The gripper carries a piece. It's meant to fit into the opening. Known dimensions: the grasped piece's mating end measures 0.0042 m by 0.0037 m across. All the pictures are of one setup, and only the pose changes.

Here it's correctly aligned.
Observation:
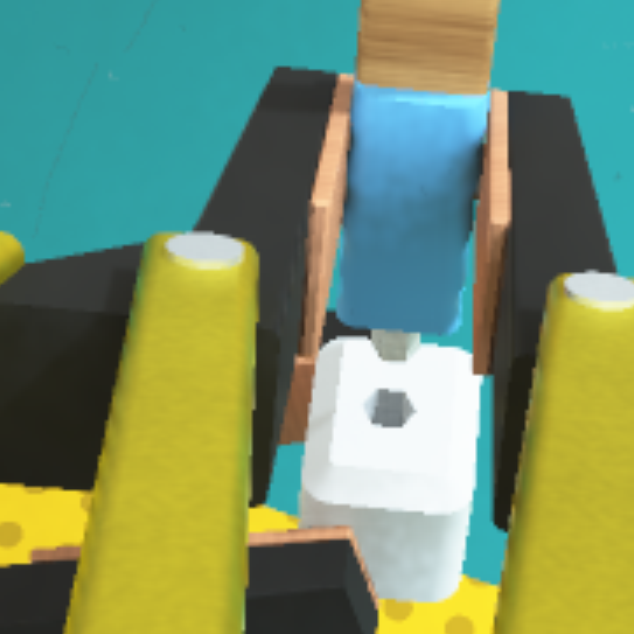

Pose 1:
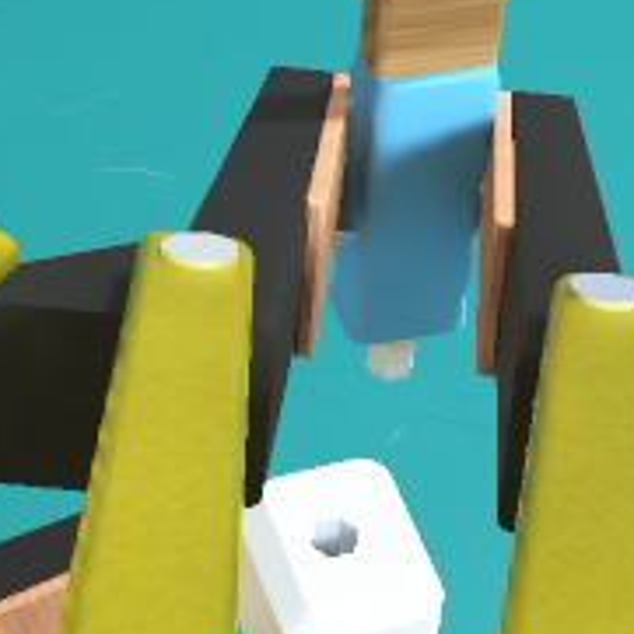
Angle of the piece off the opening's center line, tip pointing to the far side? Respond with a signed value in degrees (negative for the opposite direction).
-5
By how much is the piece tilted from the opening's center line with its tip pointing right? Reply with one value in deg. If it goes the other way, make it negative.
-1
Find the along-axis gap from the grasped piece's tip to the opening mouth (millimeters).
19 mm

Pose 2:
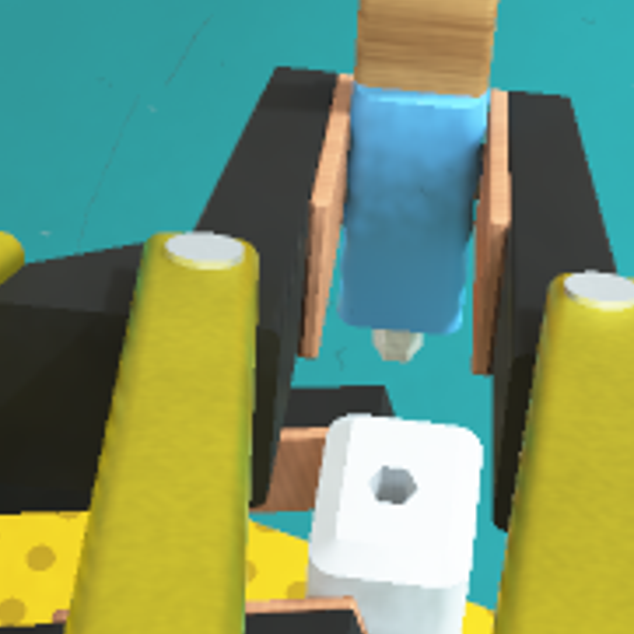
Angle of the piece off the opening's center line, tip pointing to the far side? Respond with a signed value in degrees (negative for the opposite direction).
0
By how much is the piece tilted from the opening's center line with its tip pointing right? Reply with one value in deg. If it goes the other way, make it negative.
0
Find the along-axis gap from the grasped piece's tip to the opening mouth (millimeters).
22 mm

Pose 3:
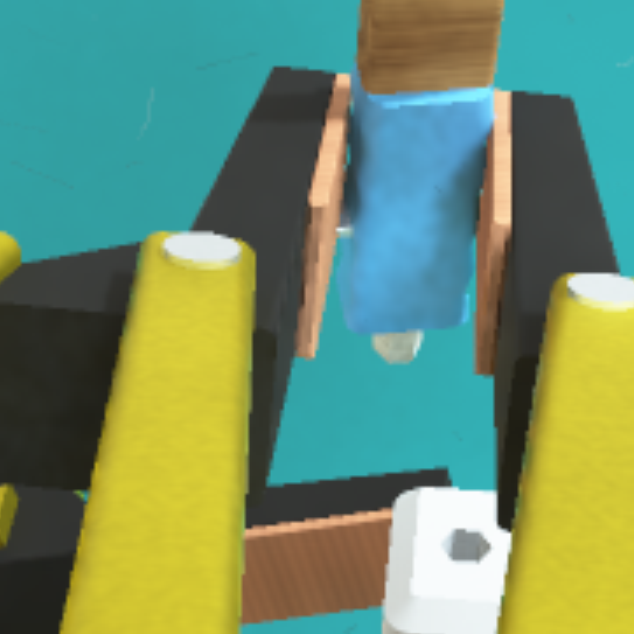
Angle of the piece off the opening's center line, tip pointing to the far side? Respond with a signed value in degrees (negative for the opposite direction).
10
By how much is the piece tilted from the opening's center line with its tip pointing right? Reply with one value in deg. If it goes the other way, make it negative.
-2
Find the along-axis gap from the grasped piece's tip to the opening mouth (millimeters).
22 mm

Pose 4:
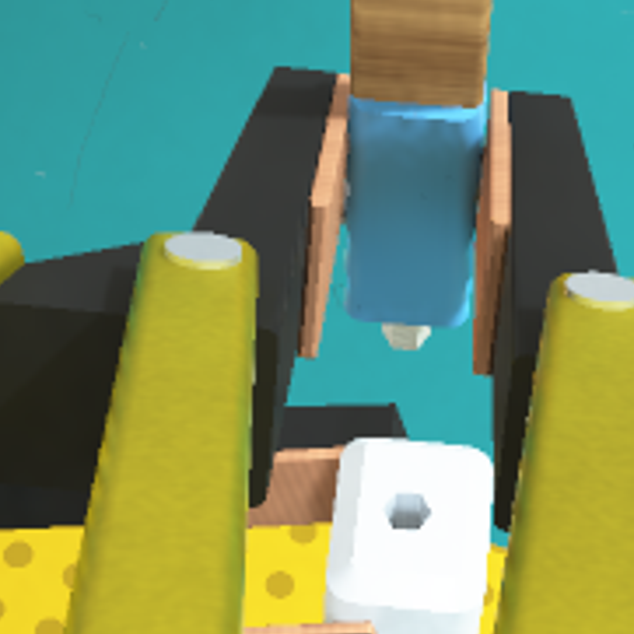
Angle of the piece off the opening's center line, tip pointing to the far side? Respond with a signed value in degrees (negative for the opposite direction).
2
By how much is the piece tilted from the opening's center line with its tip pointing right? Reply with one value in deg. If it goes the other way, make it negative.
2
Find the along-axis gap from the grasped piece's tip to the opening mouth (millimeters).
27 mm

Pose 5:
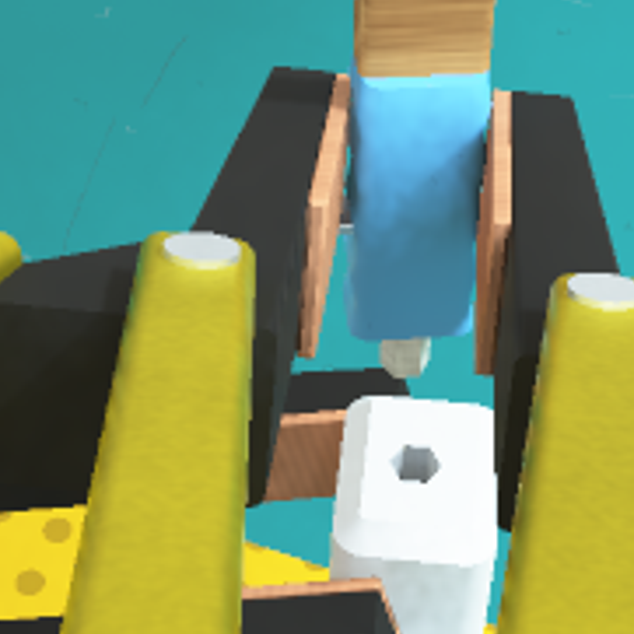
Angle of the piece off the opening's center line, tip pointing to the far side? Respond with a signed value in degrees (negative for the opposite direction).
-5
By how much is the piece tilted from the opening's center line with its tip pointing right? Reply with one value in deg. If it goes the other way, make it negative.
2
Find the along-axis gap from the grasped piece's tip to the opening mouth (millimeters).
19 mm

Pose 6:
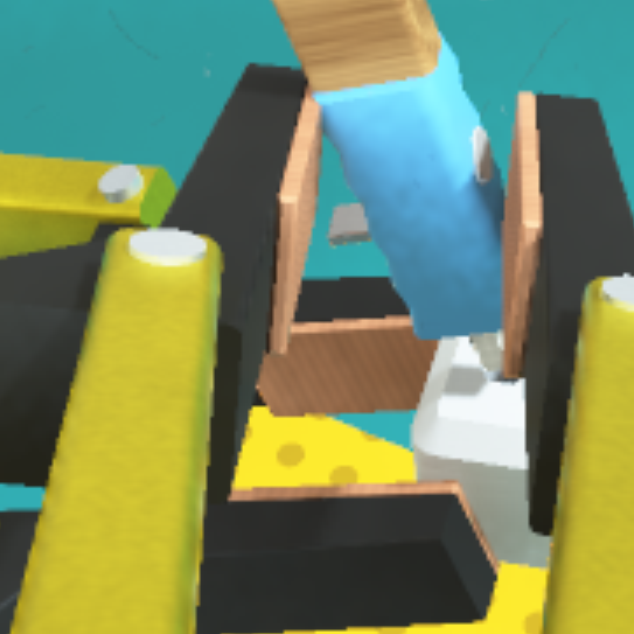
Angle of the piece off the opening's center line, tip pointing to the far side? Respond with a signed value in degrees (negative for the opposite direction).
-4
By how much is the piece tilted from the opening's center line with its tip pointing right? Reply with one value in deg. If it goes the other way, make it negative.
14
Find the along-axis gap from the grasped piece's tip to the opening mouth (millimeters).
3 mm
